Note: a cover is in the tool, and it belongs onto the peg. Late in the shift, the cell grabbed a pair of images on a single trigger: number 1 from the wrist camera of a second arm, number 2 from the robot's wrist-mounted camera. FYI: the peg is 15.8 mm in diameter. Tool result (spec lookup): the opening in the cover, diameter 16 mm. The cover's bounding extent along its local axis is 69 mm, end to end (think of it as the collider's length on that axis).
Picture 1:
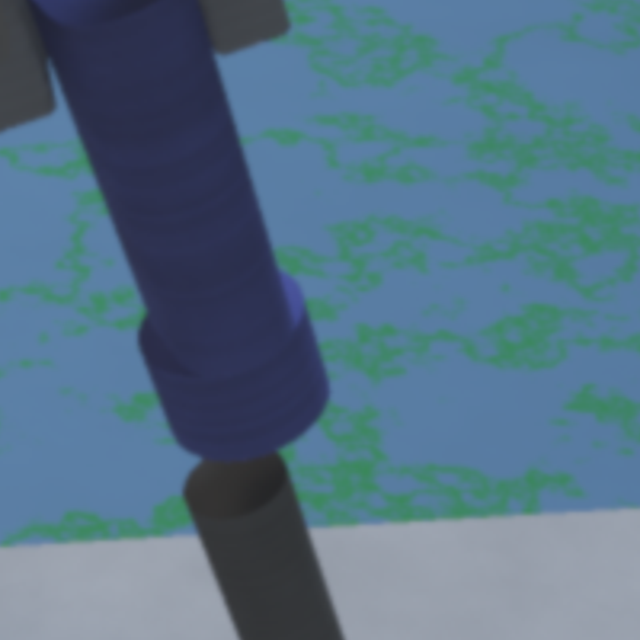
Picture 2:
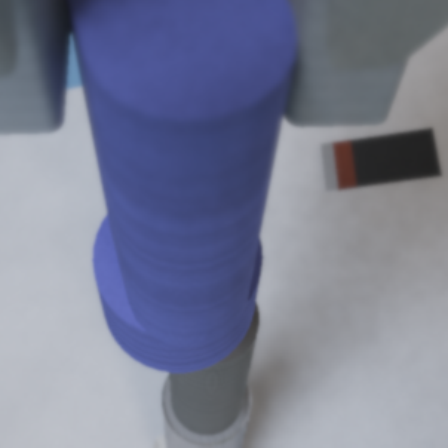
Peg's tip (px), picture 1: (234, 480)
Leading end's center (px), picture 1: (249, 405)
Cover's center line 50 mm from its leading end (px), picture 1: (147, 108)
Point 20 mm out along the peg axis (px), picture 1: (197, 377)
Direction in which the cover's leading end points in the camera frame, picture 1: [0.29, 0.70, 0.65]
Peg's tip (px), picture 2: (212, 316)
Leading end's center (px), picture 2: (178, 296)
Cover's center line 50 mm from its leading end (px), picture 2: (174, 113)
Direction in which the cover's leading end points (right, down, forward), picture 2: [-0.01, 0.58, 0.81]
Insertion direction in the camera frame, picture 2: [-0.01, 0.58, 0.81]
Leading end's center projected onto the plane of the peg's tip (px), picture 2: (179, 322)
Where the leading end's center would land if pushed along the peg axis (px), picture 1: (270, 465)
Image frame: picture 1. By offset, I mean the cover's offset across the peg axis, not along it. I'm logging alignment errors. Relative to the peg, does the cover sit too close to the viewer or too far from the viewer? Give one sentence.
It sits too far from the viewer.
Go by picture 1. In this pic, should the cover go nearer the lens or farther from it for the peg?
Nearer
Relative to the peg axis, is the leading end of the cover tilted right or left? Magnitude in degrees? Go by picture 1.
0 degrees
